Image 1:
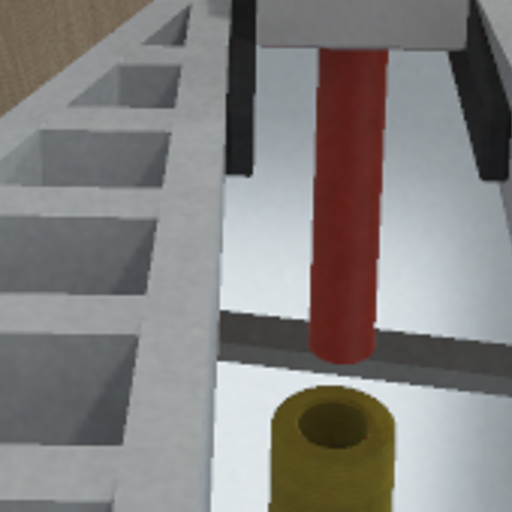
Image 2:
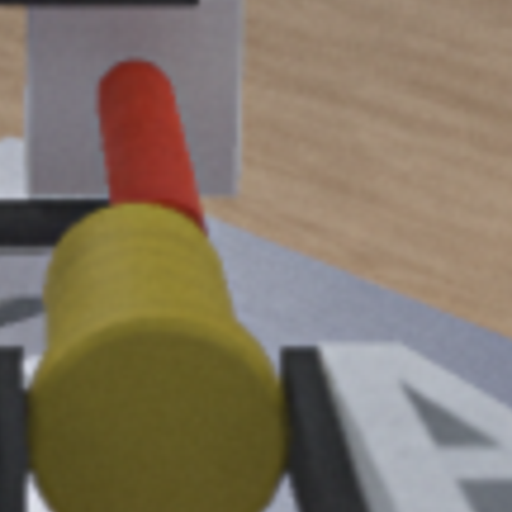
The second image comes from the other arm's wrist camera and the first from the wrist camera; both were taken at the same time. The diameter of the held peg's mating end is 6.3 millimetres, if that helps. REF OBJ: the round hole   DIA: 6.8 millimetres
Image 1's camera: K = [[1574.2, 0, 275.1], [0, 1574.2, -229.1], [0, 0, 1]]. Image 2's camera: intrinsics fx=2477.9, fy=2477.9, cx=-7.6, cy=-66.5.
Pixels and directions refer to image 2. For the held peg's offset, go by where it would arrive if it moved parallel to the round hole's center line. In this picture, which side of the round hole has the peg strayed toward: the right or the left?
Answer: It has strayed toward the right.
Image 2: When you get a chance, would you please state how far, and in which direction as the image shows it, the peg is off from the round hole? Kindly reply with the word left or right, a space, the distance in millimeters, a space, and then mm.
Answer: right 2 mm
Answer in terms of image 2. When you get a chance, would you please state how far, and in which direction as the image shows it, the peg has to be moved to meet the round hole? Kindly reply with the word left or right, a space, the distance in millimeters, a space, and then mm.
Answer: left 2 mm
